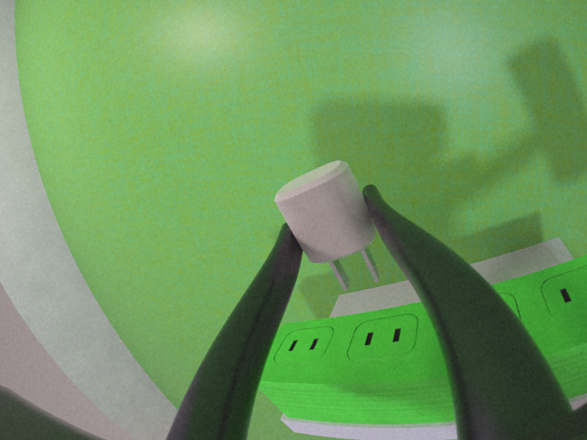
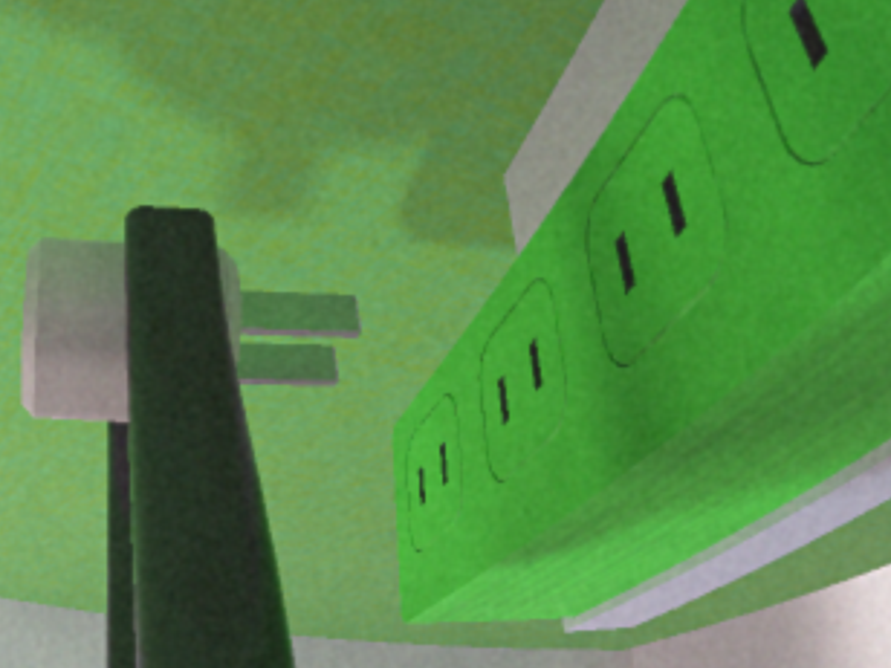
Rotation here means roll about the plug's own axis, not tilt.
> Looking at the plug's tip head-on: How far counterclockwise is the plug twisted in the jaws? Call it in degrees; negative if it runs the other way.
+9

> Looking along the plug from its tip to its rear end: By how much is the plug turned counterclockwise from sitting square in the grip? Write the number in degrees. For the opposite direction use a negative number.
+9

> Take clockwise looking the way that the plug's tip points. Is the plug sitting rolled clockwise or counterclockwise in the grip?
clockwise

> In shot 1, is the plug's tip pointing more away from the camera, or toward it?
away

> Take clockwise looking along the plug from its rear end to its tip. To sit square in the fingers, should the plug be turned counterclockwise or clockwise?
counterclockwise
